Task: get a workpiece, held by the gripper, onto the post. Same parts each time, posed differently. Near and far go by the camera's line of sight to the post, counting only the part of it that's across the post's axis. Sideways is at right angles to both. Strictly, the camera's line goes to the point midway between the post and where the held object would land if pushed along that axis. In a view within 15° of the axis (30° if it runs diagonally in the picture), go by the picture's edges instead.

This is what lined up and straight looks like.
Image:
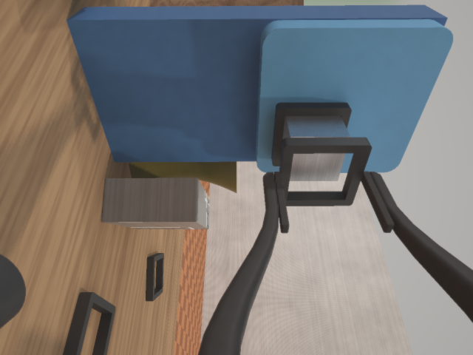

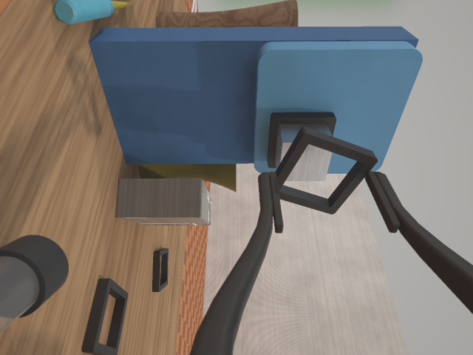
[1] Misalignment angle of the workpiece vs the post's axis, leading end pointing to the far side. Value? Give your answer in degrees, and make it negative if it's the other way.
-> 3
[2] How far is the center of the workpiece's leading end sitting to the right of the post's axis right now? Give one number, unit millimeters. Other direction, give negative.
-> 4.3
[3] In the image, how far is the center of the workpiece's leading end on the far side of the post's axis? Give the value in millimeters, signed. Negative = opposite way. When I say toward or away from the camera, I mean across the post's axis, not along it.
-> -11.3
